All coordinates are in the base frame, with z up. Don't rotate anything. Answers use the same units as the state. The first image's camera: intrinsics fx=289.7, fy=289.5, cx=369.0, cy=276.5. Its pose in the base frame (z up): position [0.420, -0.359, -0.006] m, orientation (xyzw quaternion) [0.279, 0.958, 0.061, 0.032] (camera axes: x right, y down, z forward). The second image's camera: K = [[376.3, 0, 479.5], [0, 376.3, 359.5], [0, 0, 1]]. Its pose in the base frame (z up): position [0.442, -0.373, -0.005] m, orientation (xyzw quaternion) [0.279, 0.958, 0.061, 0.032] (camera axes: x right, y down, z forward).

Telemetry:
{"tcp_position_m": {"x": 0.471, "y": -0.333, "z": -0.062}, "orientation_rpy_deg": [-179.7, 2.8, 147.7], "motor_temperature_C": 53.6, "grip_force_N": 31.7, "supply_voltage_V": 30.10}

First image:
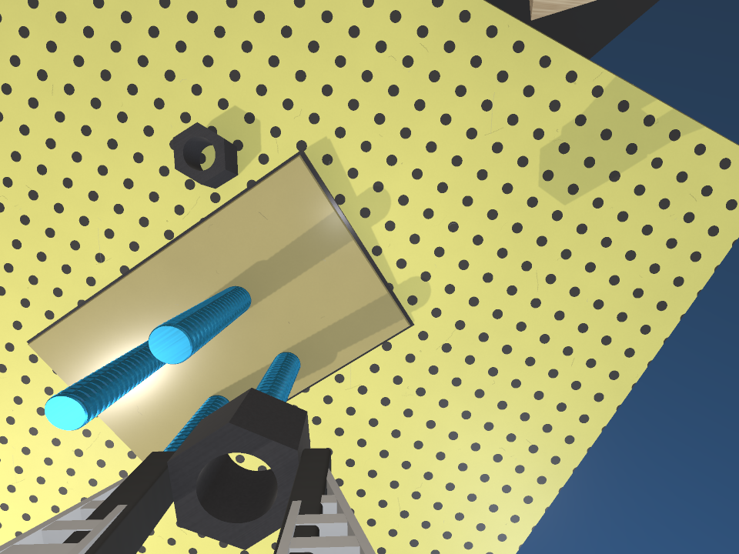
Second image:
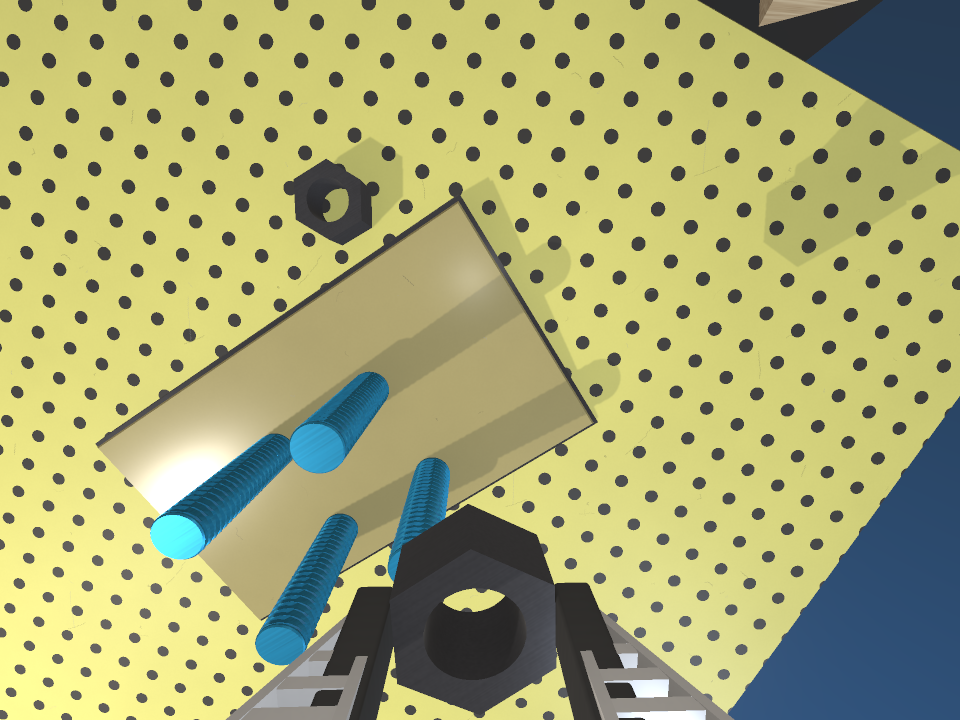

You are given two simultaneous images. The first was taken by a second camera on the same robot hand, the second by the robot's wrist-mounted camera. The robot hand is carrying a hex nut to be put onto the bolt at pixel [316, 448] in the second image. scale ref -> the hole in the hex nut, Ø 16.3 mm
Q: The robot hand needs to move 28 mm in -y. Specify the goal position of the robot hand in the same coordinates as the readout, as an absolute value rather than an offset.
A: {"x": 0.471, "y": -0.361, "z": -0.062}
